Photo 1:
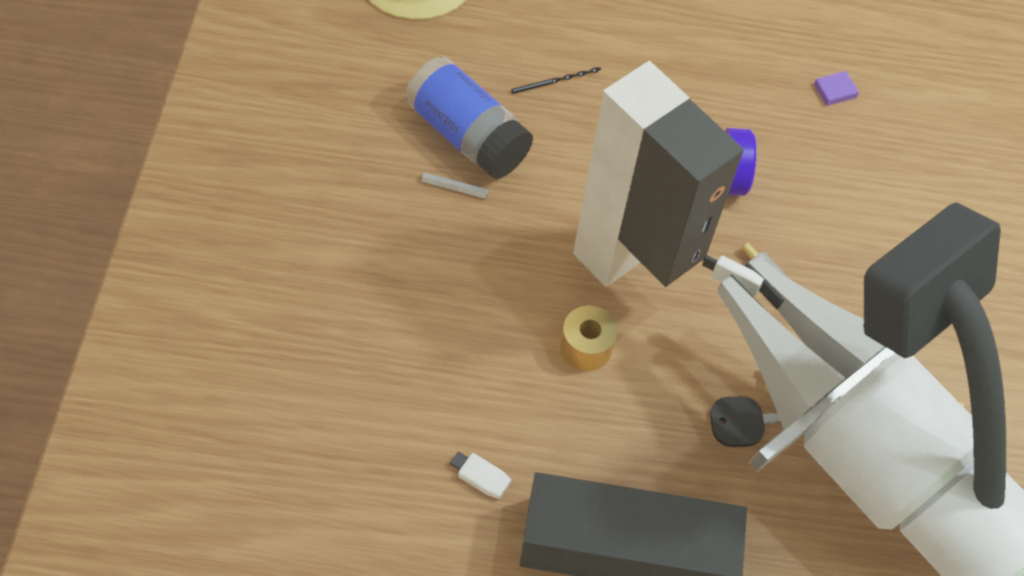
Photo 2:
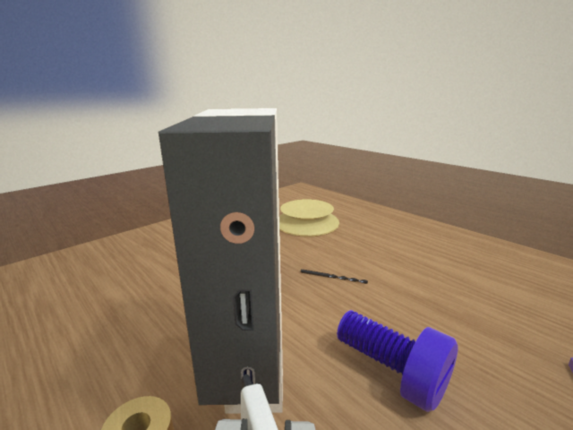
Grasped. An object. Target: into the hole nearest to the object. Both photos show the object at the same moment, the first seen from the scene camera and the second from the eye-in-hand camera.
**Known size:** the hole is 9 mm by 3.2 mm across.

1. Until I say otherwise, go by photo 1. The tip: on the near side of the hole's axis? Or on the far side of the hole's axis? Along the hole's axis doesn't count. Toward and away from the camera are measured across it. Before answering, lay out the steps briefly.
Photo 1: tip at (703, 259), hole at (696, 256)
Photo 2: tip at (245, 384), hole at (248, 378)
Let g be the gap along the axis, d the offset away from photo 1's camera, and s the offset downward in photo 1
s ≈ -1.3 mm
In photo 1 it looks 4.1 mm out along the axis: 0.96 g + 0.28 d = 4.1
In photo 2 it looks -0.7 mm across the axis (right is positive): 0.61 d - 0.79 s = -0.7
Solving: g = 5.1 mm, d = -2.8 mm
Answer: Near side
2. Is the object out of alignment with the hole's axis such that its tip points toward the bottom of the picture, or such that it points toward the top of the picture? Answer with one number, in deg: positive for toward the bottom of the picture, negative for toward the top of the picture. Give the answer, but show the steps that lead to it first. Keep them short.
Tip at (703, 259)
30 mm back along its center line: (757, 286)
If it were straight, that would be at (745, 301)
The difference has a component of 18.7 px toward the top of the picture
At about 2.03 px/mm, that's 18.7 / 2.03 = 9.2 mm
Its back end leans asin(9.2 / 30) = 18° that way, so its tip points toward the bottom of the picture
Answer: 18
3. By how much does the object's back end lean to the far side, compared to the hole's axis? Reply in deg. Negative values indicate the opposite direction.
9
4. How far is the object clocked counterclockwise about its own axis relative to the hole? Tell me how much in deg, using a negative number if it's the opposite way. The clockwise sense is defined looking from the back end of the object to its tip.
-4
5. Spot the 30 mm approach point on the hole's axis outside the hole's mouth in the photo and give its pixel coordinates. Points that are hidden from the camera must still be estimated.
(737, 296)
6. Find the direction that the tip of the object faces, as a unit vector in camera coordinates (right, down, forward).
[-0.86, -0.45, 0.22]
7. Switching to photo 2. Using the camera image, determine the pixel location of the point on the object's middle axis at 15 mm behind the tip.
(258, 423)
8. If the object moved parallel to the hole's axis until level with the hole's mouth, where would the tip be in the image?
(246, 371)
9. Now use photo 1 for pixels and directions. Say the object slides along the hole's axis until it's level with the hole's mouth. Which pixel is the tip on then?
(696, 253)
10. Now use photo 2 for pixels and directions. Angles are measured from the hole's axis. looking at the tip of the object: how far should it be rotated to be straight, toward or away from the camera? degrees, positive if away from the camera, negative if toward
-4°
